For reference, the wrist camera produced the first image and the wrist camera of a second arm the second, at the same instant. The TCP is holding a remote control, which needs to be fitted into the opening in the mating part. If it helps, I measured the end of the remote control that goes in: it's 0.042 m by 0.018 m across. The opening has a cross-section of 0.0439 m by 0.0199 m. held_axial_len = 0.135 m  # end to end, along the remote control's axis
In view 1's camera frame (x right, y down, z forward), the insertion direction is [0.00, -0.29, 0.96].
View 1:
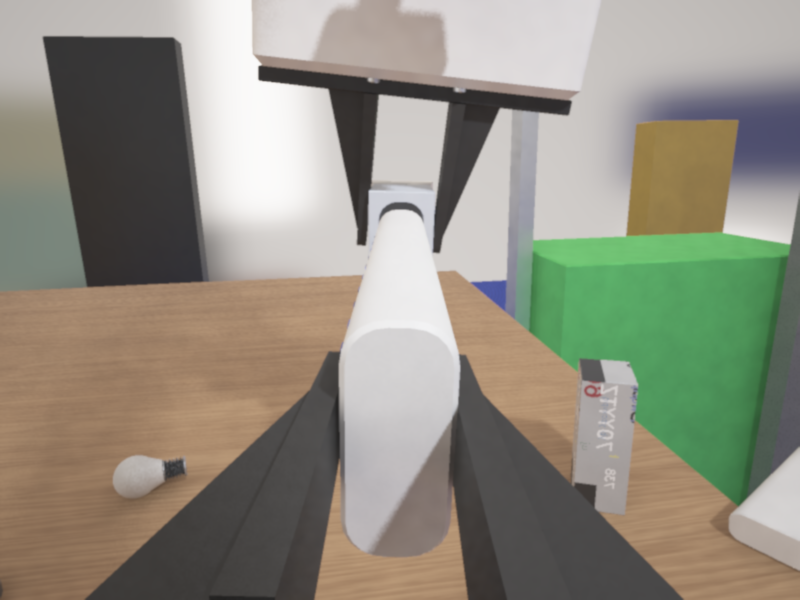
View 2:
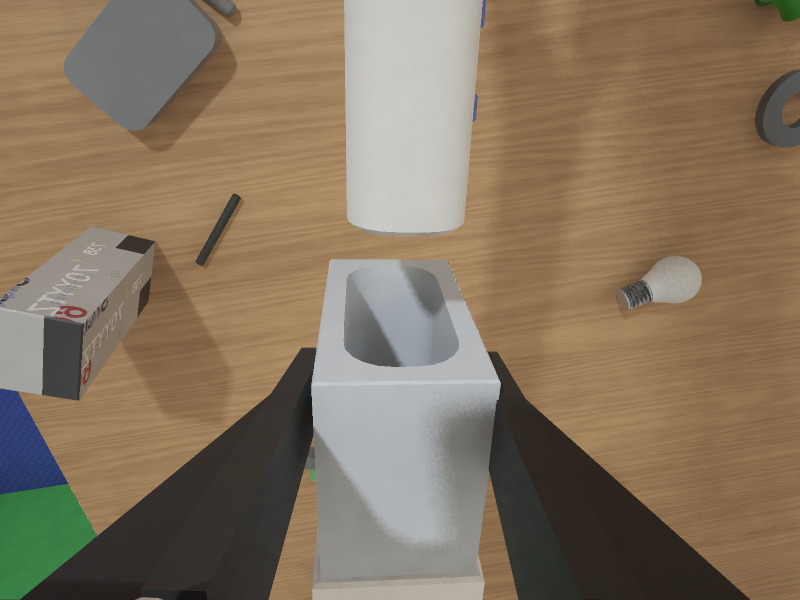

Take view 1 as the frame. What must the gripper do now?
It's lined up and straight, so slide it straight in.
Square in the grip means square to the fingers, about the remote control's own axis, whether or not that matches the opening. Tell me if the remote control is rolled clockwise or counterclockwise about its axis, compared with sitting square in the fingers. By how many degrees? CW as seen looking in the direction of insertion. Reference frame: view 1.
0 degrees
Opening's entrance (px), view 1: x=400, y=251
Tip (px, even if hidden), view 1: x=400, y=262
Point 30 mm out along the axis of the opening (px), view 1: x=400, y=267
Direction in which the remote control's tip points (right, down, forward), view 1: [0.00, -0.29, 0.96]
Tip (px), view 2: x=399, y=201
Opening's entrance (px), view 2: x=396, y=306
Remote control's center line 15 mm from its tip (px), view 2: x=402, y=112
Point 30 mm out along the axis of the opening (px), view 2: x=401, y=148
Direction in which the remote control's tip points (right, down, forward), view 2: [-0.03, 0.91, 0.42]
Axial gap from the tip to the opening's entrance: 21 mm
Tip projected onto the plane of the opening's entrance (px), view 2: x=396, y=306
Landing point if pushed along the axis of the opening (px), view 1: x=400, y=251
